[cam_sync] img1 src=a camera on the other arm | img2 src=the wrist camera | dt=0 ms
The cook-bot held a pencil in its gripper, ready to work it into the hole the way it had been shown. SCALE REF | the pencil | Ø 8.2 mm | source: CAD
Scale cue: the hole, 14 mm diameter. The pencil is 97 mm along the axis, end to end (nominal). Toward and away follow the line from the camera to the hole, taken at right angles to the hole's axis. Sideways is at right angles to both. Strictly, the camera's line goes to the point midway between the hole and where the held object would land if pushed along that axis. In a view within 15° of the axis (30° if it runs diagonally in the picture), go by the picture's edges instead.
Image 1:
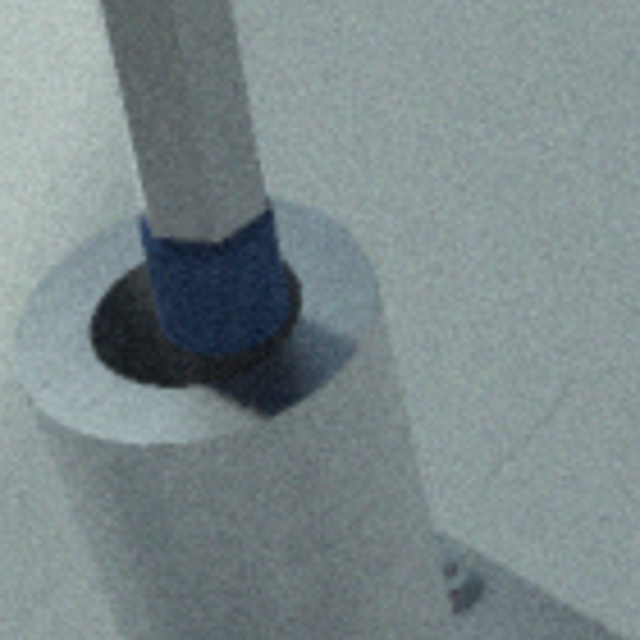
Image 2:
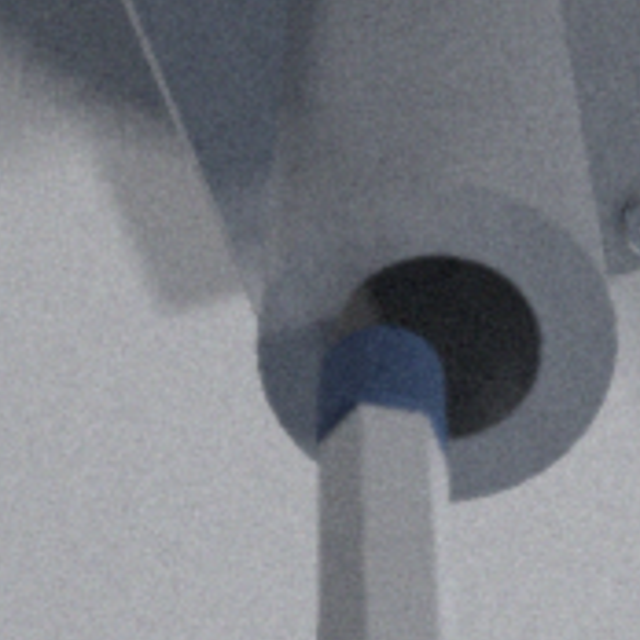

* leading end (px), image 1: (227, 323)
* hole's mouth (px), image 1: (196, 312)
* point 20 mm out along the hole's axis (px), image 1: (121, 69)
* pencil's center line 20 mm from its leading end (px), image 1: (175, 64)
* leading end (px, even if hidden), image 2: (379, 371)
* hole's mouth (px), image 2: (436, 350)
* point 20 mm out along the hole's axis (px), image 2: (443, 512)
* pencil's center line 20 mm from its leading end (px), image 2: (386, 556)
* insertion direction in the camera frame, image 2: [-0.01, -0.59, 0.81]
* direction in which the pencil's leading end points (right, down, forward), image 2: [-0.03, -0.65, 0.76]
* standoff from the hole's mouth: 0.0014 m
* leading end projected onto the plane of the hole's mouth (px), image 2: (379, 361)
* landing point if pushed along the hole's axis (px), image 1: (232, 338)

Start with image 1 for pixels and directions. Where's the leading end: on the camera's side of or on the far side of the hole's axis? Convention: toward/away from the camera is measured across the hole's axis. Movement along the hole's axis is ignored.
camera's side

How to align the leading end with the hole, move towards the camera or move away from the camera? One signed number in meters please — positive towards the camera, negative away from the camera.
-0.0034

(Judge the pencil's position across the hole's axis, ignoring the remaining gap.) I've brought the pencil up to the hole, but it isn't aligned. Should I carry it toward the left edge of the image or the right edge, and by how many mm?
The left edge, 1.7 mm

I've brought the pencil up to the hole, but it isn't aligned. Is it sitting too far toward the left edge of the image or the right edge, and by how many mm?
The right edge, 1.7 mm

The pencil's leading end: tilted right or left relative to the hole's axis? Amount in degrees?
left, 4°

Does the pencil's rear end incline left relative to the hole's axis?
no

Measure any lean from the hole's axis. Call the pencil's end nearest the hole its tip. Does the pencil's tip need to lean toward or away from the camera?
It needs to lean away from the camera.

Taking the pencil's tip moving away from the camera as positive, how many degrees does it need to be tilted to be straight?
2°

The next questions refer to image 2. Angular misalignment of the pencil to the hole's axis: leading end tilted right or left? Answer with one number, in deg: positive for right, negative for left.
-1
